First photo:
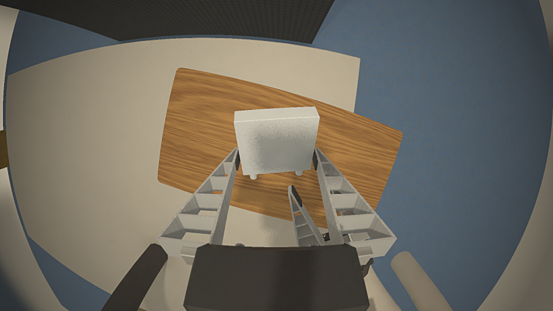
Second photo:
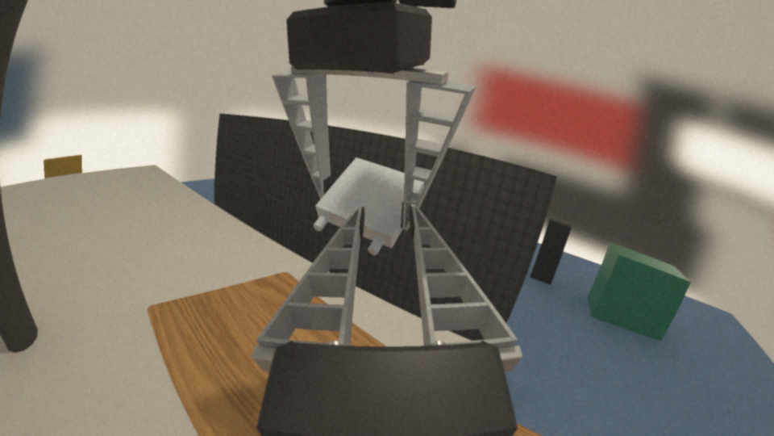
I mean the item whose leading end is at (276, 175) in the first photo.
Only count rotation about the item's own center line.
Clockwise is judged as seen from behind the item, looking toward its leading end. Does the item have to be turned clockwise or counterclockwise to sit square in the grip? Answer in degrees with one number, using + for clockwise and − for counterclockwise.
5.9
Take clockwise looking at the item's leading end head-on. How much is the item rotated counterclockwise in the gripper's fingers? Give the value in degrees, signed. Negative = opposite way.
-5.9
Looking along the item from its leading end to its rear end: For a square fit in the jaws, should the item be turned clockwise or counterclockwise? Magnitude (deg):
5.9° counterclockwise
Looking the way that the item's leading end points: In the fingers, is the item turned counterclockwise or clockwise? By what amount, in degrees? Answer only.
5.9° counterclockwise
